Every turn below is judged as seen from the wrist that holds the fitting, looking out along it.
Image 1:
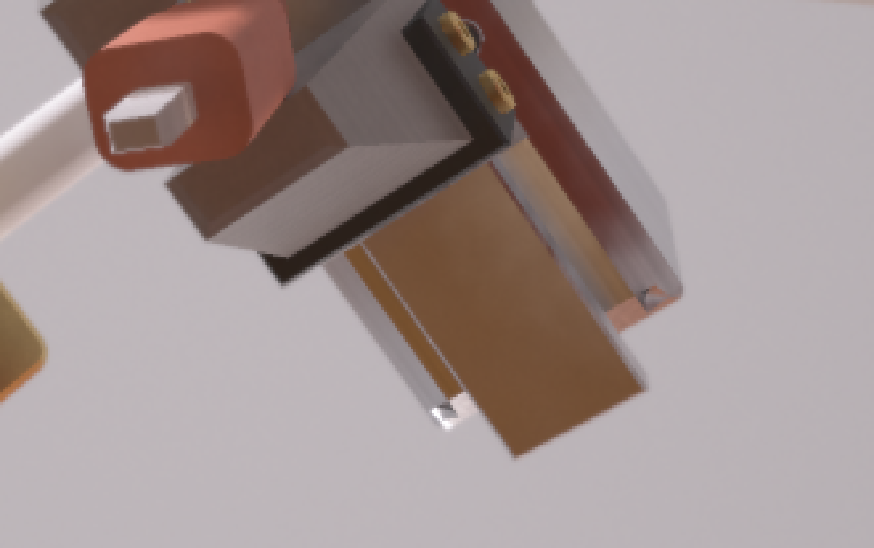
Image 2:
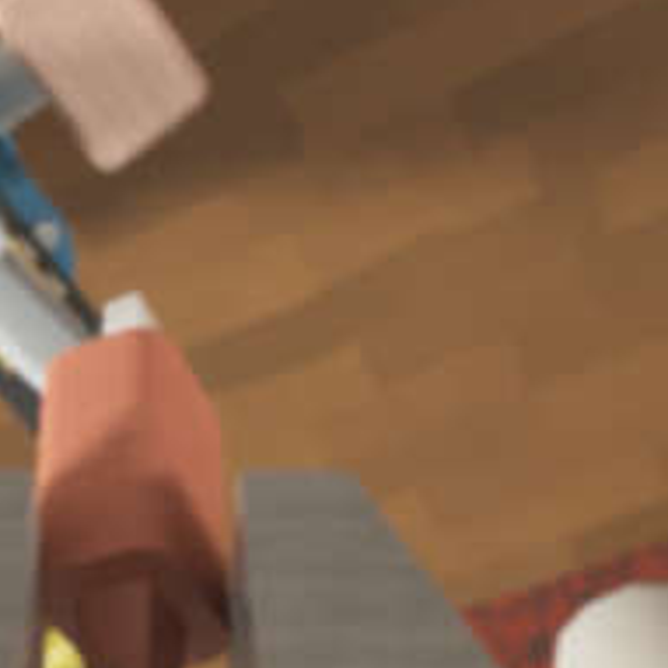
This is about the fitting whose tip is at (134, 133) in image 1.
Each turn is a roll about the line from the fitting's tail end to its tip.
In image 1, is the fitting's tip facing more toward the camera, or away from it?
toward
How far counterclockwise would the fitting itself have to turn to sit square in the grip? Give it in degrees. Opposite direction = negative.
-26
